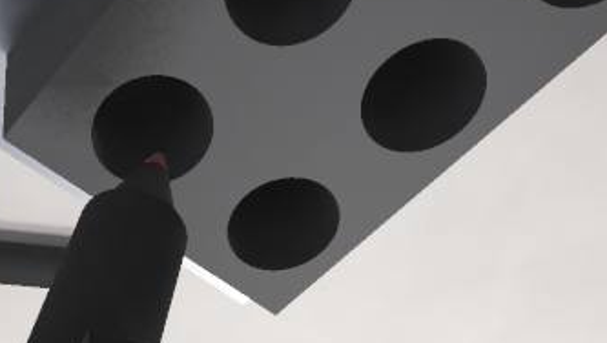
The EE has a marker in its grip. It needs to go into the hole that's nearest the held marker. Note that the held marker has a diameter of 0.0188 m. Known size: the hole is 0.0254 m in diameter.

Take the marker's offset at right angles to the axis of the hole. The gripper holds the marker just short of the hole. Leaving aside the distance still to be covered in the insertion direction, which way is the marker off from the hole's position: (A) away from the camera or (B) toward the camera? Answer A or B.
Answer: B

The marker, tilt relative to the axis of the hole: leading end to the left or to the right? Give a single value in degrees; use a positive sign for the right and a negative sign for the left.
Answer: 18

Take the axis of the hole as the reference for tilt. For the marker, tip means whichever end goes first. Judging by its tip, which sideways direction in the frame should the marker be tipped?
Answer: Left

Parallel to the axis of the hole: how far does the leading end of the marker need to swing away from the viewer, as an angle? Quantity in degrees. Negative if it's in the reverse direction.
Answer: 1

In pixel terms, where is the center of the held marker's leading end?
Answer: x=159, y=156

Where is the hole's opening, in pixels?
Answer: x=152, y=132

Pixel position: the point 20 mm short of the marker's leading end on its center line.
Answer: x=136, y=221

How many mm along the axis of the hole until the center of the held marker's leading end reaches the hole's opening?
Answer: 16.6 mm

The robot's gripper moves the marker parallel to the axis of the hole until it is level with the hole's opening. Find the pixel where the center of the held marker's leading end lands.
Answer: x=149, y=115

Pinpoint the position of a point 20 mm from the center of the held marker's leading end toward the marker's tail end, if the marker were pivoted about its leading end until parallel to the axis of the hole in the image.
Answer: x=172, y=215

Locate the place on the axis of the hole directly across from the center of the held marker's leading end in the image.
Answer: x=161, y=174

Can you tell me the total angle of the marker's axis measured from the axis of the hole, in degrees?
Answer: 18 deg
